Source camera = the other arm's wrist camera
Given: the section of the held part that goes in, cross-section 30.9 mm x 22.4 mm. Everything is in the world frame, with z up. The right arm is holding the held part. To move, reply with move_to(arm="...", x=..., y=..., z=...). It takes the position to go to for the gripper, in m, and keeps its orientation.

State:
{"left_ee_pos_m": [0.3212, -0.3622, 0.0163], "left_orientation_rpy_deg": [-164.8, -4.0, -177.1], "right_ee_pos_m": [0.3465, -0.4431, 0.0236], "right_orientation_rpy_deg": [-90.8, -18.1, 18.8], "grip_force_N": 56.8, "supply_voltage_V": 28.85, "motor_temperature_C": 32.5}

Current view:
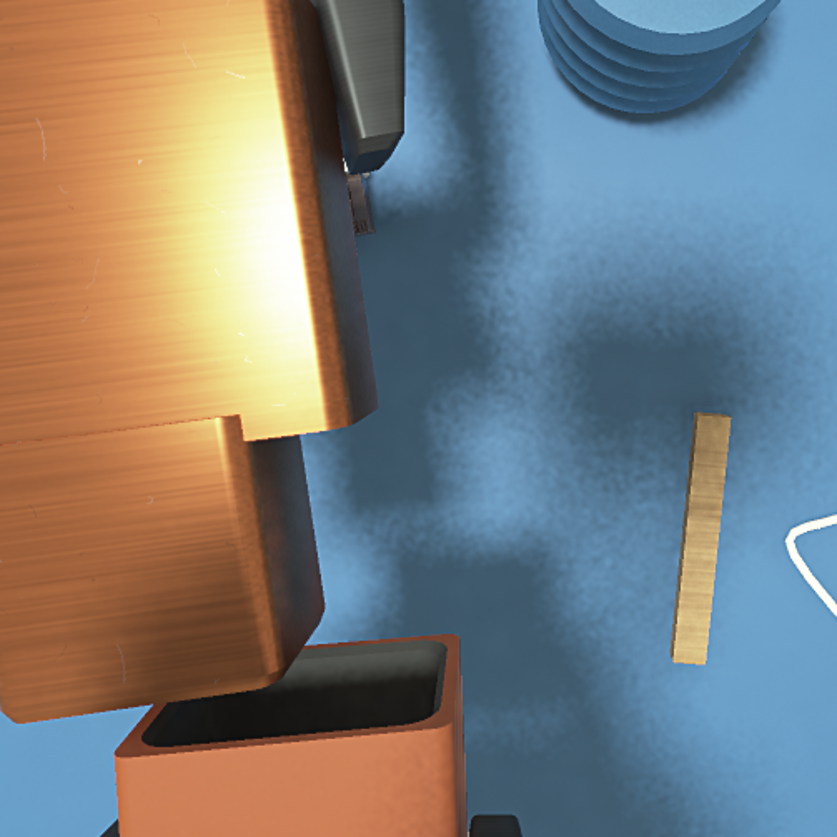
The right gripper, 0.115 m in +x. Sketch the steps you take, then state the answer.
Now at [0.3465, -0.4431, 0.0236]
Move by [0.1150, 0.0000, 0.0000]
x: 0.3465 + 0.1150 = 0.4615
y: -0.4431 + 0.0000 = -0.4431
z: 0.0236 + 0.0000 = 0.0236
So: move_to(arm="right", x=0.4615, y=-0.4431, z=0.0236)
